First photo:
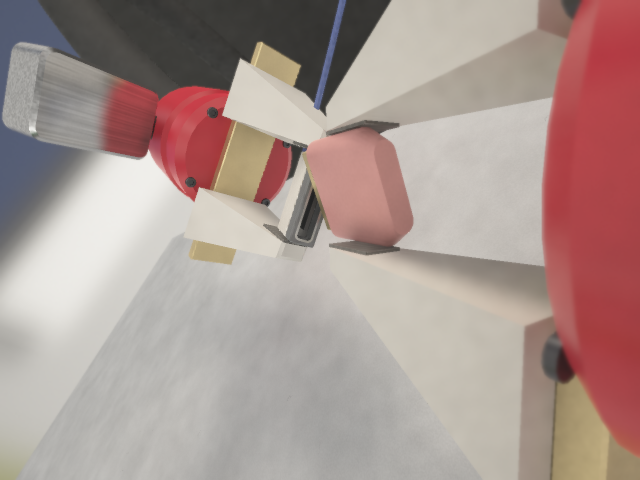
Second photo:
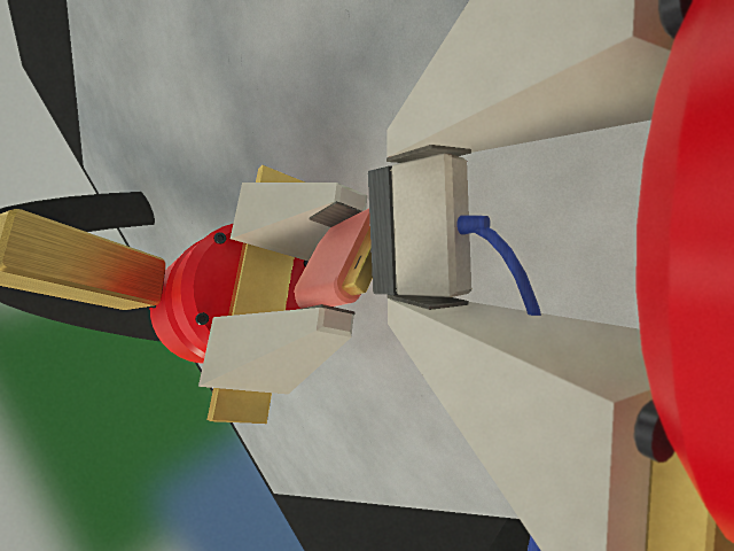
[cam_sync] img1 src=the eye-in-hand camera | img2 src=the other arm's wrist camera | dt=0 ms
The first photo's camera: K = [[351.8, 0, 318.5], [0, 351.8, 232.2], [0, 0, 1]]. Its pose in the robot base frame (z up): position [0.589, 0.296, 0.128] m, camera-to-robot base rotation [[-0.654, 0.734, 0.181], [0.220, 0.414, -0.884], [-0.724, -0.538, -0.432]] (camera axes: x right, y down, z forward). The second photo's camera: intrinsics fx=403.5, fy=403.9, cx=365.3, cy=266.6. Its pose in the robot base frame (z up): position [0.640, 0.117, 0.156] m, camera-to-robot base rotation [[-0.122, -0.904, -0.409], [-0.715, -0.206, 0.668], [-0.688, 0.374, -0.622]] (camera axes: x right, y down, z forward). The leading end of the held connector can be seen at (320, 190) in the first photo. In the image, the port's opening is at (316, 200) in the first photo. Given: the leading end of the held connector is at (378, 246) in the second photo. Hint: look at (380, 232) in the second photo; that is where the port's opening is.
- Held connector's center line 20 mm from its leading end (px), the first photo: (355, 189)
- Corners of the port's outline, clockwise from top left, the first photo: (322, 158), (336, 163), (310, 241), (296, 237)
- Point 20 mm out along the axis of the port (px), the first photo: (335, 209)
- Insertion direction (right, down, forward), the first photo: [-0.28, -0.21, 0.94]
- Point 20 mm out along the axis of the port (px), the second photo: (330, 237)
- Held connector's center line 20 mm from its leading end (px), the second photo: (339, 260)
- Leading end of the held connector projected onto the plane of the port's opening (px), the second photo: (381, 246)
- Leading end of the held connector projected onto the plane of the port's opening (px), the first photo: (319, 190)
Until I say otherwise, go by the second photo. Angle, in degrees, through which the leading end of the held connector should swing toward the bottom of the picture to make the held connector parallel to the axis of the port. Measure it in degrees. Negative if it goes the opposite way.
+10
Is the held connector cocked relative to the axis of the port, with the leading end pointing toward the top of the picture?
Yes
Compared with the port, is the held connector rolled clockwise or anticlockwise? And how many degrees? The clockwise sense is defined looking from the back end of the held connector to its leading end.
38° anticlockwise
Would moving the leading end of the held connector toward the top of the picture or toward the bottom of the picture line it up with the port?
Up
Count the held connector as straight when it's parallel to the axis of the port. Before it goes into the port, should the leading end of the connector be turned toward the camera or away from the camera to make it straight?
away
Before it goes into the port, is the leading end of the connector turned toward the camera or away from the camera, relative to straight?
toward
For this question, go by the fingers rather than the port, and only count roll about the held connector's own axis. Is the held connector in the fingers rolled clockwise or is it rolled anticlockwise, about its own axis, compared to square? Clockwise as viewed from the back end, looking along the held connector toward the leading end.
Anticlockwise
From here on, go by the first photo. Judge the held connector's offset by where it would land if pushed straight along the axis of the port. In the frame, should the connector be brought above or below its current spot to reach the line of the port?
Below
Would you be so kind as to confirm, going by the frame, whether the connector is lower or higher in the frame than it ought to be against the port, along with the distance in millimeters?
Higher, 3.6 mm
